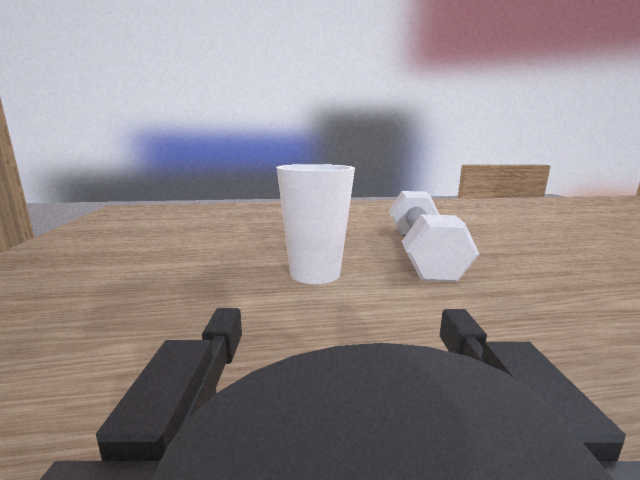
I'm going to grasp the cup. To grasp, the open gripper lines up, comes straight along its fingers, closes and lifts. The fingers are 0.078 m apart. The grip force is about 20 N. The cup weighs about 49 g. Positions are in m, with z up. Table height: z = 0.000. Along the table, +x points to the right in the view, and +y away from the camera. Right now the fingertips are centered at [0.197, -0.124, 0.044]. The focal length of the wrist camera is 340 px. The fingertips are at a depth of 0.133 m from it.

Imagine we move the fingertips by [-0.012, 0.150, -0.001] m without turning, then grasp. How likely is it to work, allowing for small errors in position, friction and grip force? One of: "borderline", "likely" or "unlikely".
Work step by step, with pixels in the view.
Open fingertips: [267, 226] and [363, 227]
Their height above the table: 0.043 m
Way in: clear.
The fingers overlap it by 0.021 m from their tips.
Width at the pads: 0.050 m
Once gripped, the pads press on it about 20° from head-on.
Weight: about 49 g
Center of mass: [315, 224]
The pads can hold that.
Answer: likely

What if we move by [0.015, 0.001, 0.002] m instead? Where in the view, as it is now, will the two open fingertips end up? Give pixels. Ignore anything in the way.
[279, 316] and [476, 317]

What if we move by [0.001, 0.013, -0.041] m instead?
[254, 386] and [422, 387]
